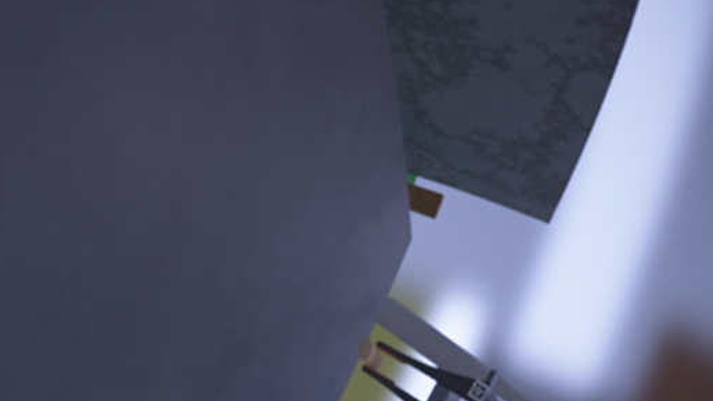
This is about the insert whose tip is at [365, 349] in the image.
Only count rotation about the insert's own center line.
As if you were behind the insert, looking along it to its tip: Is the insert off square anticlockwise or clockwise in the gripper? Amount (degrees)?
Clockwise, 13 degrees

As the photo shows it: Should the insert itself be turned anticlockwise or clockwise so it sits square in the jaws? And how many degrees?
Clockwise, 13 degrees

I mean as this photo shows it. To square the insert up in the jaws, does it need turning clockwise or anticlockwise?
Clockwise

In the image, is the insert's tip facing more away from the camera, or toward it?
Toward

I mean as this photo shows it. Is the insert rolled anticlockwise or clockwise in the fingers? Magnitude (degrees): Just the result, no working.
Anticlockwise, 13 degrees
